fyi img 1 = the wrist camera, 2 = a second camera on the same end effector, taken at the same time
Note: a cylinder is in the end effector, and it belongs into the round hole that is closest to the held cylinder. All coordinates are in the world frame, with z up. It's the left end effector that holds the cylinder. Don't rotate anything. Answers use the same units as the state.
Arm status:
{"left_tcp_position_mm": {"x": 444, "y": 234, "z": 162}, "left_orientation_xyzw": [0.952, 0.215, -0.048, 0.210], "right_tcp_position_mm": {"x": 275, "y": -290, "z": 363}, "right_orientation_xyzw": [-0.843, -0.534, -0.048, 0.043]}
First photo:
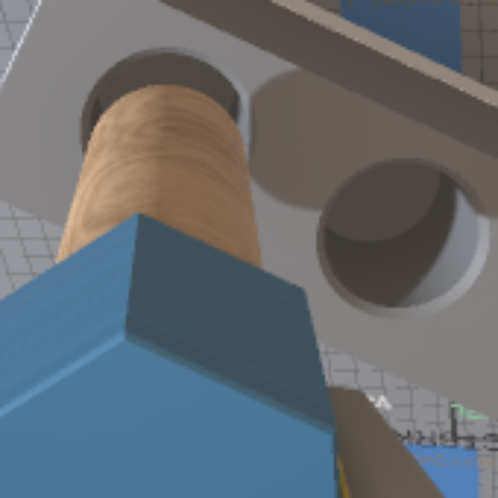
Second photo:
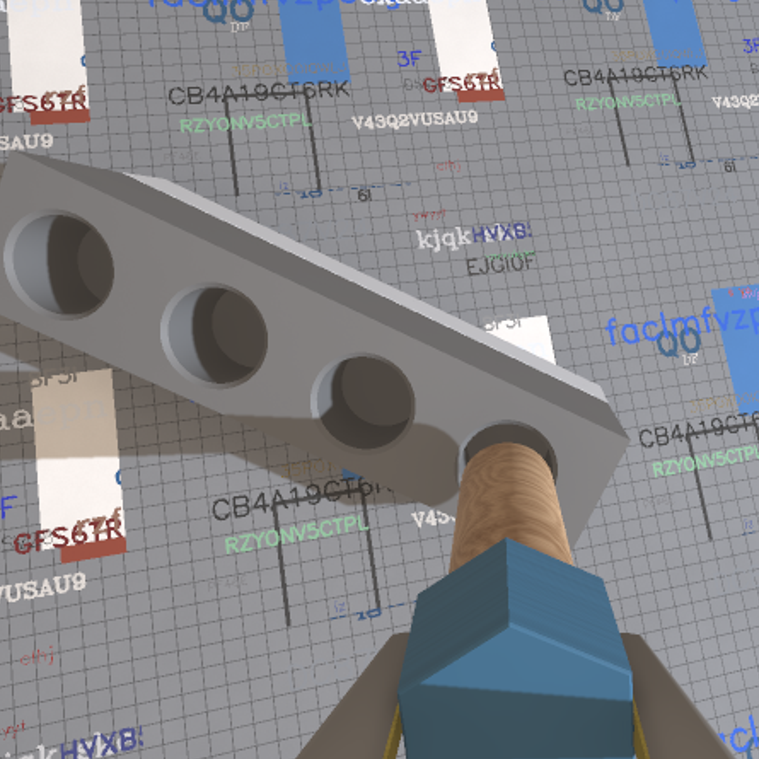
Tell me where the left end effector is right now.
{"x": 444, "y": 234, "z": 162}
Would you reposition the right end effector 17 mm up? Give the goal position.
{"x": 275, "y": -290, "z": 380}
